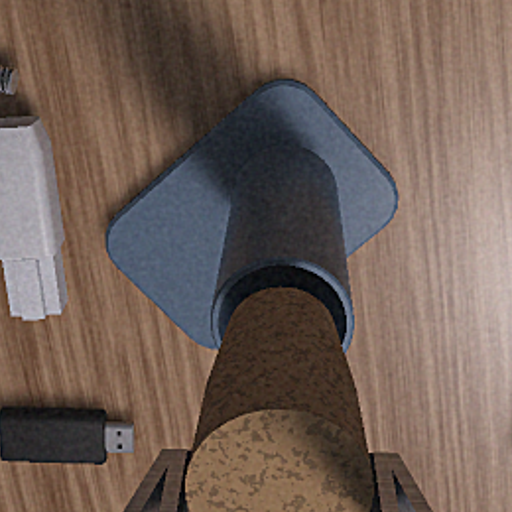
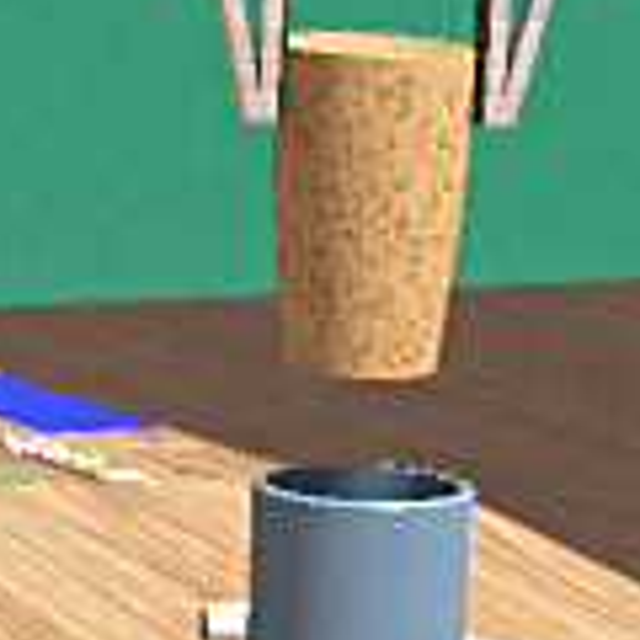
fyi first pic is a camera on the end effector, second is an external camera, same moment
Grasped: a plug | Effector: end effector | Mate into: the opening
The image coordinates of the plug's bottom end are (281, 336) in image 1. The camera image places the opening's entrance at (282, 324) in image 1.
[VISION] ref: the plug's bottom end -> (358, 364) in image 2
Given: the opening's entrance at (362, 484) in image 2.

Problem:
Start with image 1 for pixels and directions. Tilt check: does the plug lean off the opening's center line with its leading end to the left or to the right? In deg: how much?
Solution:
0 degrees
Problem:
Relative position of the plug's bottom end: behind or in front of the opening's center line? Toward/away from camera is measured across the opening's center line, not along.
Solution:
In front
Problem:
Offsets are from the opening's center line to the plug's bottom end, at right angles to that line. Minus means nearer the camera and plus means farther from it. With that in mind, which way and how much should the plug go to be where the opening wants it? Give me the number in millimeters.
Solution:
+4.4 mm
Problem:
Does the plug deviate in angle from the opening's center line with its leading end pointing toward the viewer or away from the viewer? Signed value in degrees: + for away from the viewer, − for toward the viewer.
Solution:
-1
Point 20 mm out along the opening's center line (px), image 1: (280, 393)
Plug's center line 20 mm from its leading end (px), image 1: (280, 417)
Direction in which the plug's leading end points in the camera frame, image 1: [0.01, -0.30, 0.95]
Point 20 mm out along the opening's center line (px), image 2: (370, 294)
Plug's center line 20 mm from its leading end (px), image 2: (368, 176)
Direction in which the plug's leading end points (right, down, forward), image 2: [-0.05, 0.99, 0.13]
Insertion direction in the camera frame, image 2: [-0.04, 0.99, 0.11]
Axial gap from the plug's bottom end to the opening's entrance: 11.9 mm
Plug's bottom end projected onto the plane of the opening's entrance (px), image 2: (353, 476)
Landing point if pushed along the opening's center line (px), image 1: (282, 299)
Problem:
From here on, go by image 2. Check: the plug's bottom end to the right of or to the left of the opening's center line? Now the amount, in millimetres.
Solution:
1.0 mm left
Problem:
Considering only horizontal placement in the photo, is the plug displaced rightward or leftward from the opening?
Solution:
It's displaced leftward.
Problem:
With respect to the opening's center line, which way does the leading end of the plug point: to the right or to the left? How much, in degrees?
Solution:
1 degree left
